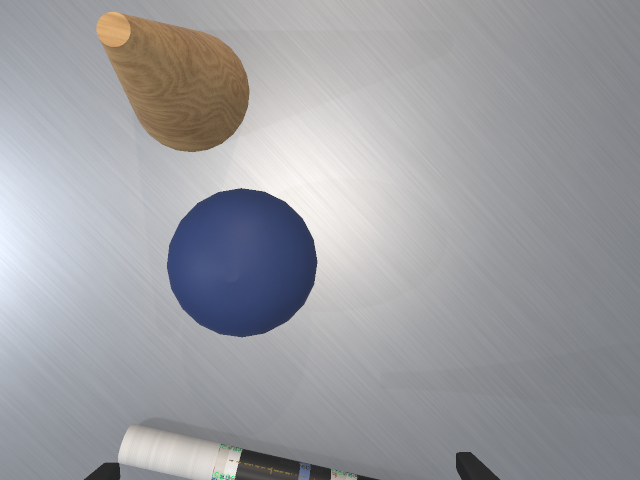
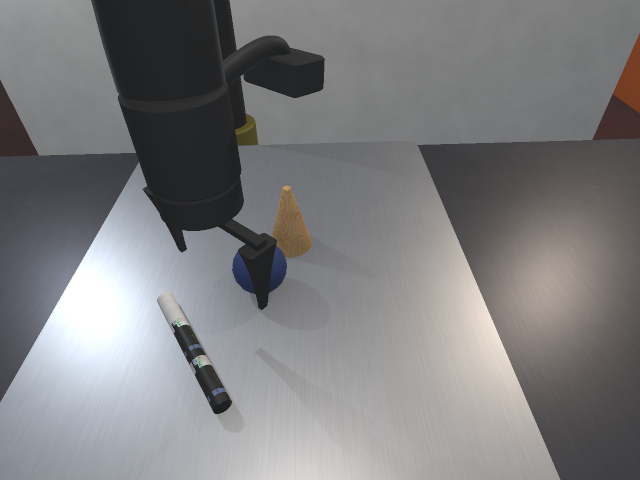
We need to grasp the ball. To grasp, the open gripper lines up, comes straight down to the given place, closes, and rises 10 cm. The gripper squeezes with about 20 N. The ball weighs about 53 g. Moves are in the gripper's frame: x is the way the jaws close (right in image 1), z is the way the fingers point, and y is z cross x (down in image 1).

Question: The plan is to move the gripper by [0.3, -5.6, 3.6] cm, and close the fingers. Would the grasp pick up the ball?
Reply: Yes.
